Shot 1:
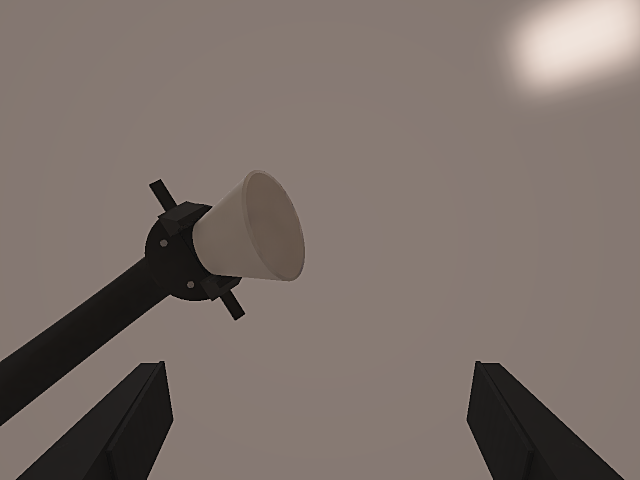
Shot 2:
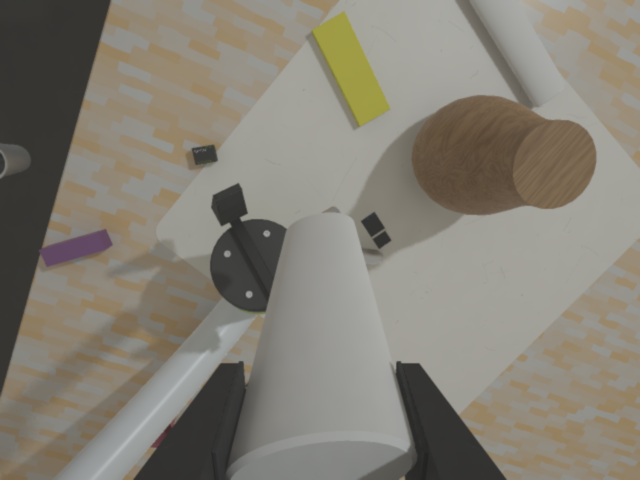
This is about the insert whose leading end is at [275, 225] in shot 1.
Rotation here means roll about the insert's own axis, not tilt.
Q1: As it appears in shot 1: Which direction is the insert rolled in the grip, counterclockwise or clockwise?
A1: clockwise

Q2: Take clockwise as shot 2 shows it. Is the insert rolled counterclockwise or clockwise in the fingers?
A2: counterclockwise
